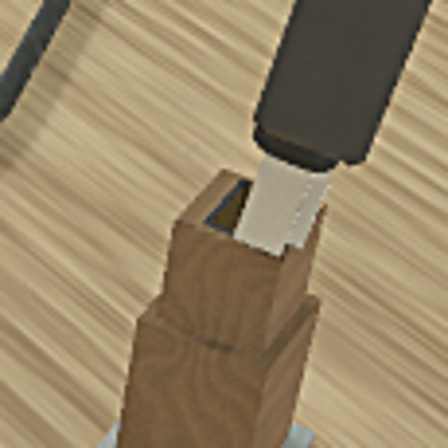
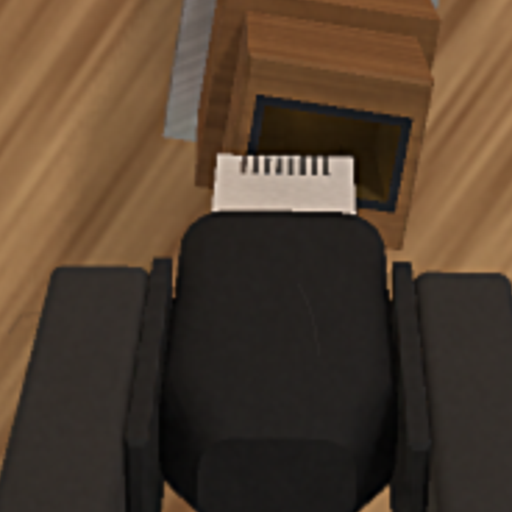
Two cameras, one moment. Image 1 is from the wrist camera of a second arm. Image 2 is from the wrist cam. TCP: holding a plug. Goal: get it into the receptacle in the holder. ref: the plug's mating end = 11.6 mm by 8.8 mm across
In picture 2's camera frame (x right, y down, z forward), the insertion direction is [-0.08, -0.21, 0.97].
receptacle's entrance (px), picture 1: (251, 211)
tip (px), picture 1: (267, 224)
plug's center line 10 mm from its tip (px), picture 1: (290, 164)
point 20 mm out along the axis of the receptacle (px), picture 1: (279, 79)
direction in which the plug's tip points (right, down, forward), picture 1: [-0.21, 0.69, 0.70]
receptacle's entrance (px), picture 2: (326, 154)
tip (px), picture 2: (284, 189)
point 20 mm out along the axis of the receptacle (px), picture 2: (340, 231)
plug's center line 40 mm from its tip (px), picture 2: (278, 451)
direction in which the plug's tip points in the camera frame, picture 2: [-0.03, -0.34, 0.94]
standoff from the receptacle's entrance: 1 mm
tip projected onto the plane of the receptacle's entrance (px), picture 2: (284, 186)
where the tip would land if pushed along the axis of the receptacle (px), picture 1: (265, 230)
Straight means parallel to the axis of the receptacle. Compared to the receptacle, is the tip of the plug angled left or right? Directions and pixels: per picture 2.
Right.
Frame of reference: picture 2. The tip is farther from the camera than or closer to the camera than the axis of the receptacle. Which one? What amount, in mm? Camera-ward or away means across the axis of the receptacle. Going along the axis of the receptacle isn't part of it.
farther, 2 mm
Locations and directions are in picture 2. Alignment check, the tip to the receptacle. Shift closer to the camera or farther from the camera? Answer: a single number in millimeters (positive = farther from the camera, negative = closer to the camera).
-2
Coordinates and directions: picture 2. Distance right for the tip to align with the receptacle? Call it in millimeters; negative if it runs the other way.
4
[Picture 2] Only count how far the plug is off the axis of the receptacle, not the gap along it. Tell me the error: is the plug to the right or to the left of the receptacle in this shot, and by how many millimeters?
To the left, 4 millimeters
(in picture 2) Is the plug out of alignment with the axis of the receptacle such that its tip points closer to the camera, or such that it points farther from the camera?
closer
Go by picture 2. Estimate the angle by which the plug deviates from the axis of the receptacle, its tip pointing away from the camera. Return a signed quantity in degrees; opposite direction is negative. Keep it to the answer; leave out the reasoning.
-7
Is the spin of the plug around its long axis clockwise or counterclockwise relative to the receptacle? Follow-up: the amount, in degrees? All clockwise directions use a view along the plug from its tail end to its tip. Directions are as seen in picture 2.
counterclockwise, 9 degrees
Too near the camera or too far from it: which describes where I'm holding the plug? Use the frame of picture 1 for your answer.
Too near the camera.
